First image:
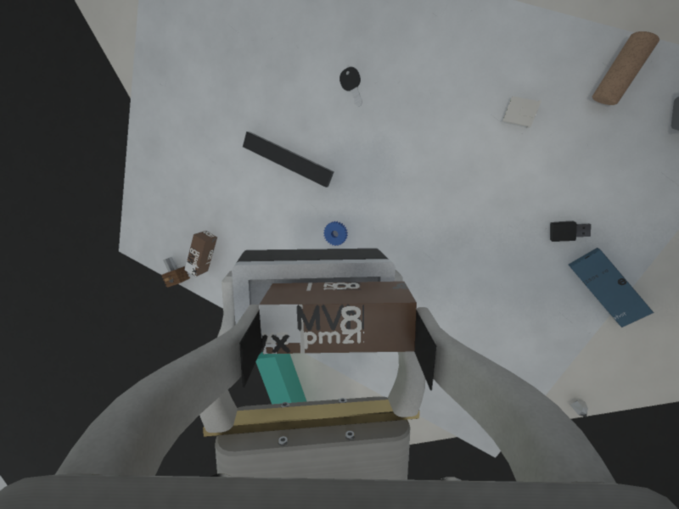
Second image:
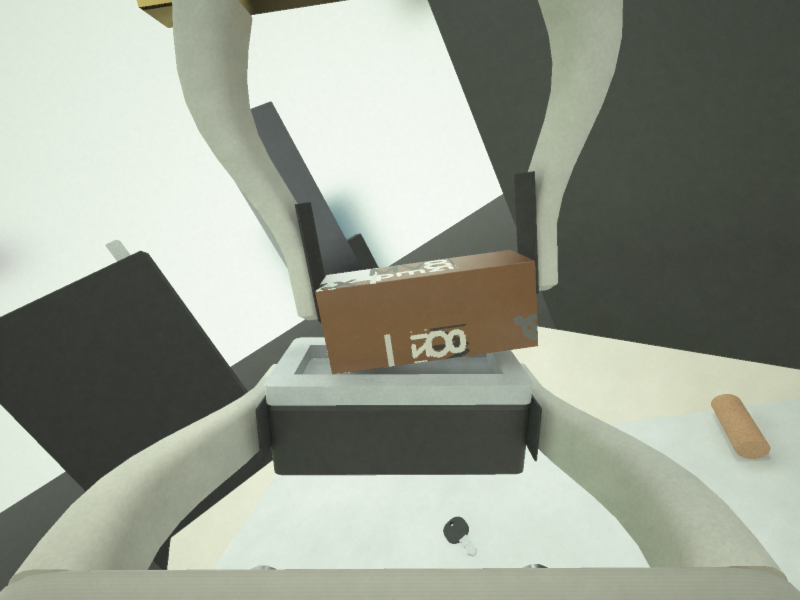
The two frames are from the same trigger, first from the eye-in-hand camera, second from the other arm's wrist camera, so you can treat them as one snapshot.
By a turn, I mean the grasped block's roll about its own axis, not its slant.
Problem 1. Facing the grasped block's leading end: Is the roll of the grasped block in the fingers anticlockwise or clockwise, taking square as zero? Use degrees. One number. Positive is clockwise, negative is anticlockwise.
2

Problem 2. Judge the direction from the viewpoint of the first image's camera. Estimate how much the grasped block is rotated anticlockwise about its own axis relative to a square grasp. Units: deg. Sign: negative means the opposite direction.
2

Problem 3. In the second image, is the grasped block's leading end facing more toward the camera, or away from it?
away
